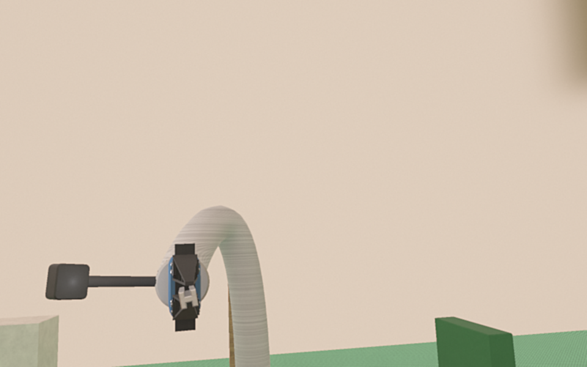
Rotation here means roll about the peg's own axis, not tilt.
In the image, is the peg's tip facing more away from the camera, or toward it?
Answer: Toward

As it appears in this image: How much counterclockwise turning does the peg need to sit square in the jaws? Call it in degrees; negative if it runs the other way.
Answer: -10

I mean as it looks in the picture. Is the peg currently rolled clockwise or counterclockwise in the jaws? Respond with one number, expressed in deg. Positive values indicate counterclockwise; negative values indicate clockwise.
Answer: +10

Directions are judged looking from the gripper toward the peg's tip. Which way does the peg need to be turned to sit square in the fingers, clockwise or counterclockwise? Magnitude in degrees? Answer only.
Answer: 10° counterclockwise

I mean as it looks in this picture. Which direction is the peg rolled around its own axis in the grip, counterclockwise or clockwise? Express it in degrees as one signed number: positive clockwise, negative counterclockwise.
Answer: -10
